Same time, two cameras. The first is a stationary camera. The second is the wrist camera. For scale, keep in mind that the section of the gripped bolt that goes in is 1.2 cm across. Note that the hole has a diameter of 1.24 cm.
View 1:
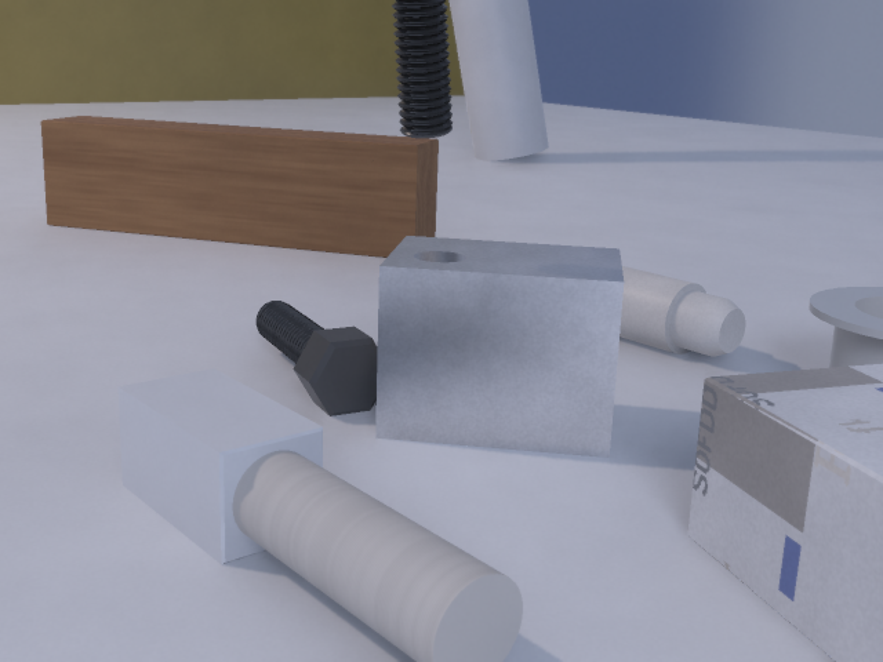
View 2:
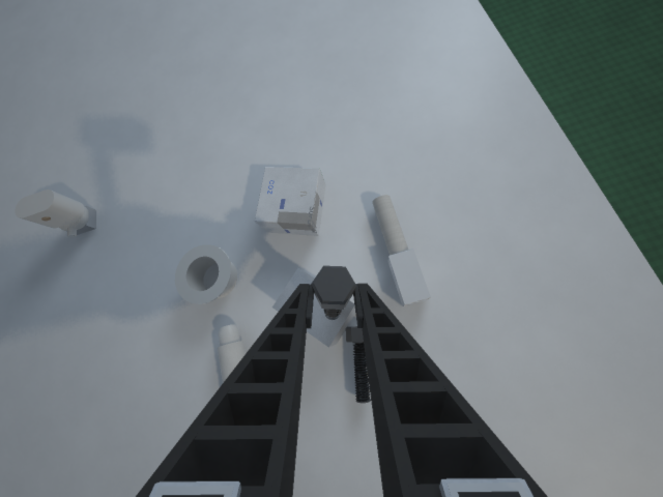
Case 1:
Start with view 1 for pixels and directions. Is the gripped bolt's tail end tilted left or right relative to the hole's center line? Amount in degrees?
5° left
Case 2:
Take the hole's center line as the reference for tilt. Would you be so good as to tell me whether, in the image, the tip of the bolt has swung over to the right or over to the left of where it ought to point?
It has swung 5° over to the right.
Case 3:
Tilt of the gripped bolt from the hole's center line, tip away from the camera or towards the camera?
away
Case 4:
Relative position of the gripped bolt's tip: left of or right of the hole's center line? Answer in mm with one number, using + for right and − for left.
-4
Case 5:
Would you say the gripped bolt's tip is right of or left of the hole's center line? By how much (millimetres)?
4 mm left
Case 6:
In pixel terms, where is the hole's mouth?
(440, 256)
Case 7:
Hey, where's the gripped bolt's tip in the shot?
(426, 131)
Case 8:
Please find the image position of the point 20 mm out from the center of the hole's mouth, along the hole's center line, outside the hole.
(443, 170)
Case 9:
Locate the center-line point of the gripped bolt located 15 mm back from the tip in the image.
(422, 63)
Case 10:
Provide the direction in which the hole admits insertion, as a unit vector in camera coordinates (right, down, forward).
[-0.04, 0.96, 0.26]
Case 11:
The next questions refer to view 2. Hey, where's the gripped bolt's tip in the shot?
(332, 308)
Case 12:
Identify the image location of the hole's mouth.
(332, 311)
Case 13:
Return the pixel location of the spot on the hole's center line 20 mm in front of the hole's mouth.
(327, 310)
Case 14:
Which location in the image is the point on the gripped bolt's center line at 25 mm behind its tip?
(333, 299)
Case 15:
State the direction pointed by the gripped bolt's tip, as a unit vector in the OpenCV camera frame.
[-0.01, 0.40, 0.92]
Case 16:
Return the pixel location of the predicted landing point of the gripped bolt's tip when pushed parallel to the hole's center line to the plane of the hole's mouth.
(338, 311)
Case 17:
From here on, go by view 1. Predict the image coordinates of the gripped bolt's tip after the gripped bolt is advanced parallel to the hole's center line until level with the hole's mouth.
(422, 258)
